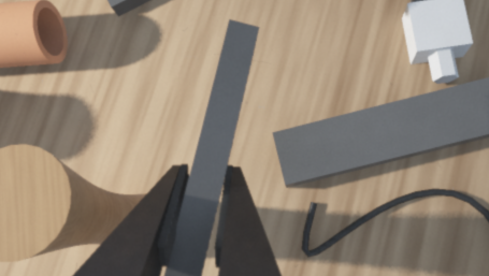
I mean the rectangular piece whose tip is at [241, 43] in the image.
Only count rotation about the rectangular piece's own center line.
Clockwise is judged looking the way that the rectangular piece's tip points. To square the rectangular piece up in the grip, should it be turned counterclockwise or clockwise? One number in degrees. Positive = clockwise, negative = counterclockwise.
-6.2
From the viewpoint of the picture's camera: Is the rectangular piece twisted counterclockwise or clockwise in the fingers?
clockwise
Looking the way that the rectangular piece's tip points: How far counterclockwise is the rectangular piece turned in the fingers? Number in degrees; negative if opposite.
-6.2
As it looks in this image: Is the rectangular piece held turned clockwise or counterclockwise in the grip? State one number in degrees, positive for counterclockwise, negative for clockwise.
-6.2
